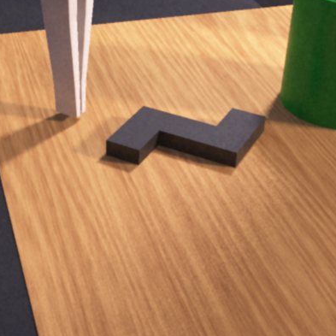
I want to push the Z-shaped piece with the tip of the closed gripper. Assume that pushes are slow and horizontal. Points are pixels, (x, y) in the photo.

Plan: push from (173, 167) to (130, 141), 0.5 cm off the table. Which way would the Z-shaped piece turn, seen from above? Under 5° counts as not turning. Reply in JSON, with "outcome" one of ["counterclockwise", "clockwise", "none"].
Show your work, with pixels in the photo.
In the photo, it goes mostly left.
The center of mass is at (187, 135).
The push's line passes below the center of mass.
Pushing left, below the center of mass, turns it clockwise.
Answer: {"outcome": "clockwise"}
